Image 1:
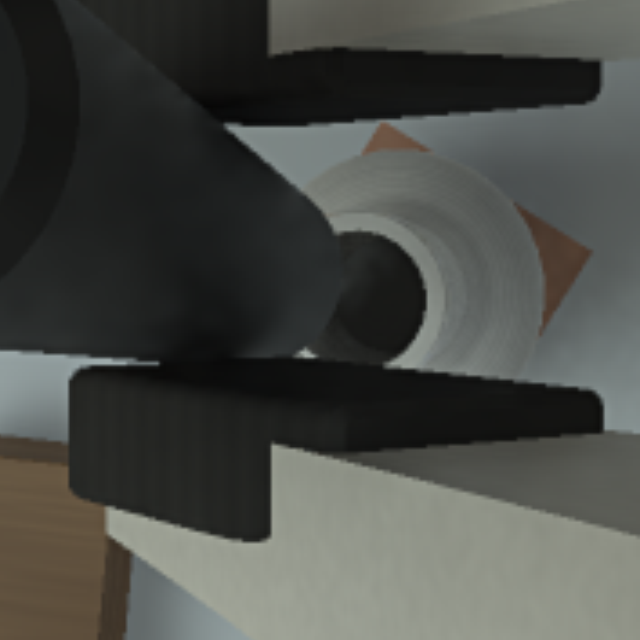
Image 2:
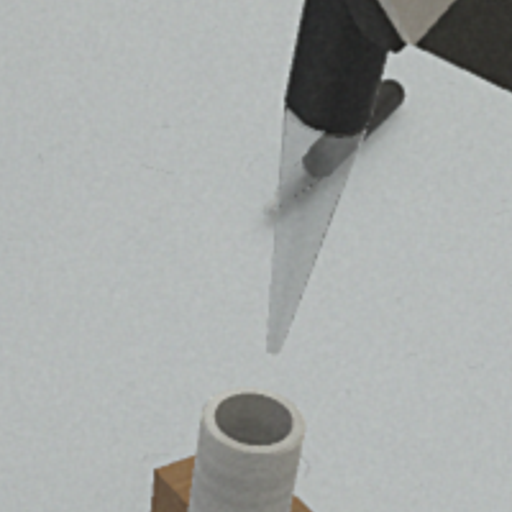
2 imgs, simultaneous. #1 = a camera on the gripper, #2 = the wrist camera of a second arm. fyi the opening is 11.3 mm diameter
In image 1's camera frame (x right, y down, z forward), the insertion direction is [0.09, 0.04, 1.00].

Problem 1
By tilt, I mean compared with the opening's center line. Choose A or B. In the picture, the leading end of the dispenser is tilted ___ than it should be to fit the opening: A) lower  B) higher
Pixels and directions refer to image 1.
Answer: A
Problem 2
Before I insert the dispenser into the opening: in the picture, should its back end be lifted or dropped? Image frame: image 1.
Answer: Dropped
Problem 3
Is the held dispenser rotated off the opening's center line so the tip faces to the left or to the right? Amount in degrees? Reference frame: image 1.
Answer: 0 degrees
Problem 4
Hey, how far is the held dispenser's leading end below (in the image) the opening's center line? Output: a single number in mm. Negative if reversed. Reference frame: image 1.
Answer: 0.0
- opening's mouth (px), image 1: [356, 300]
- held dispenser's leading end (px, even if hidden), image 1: [321, 302]
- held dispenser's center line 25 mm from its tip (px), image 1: [279, 285]
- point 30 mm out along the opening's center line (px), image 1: [316, 306]
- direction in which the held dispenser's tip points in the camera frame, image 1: [0.09, 0.10, 0.99]
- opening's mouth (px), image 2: [253, 418]
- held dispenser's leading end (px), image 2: [273, 349]
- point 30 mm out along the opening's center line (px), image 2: [282, 244]
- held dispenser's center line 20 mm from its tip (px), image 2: [299, 233]
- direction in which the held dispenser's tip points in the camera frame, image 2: [-0.18, 0.72, 0.67]
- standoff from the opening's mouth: 11.9 mm
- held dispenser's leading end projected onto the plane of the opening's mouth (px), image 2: [262, 414]
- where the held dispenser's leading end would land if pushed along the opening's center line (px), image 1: [336, 300]
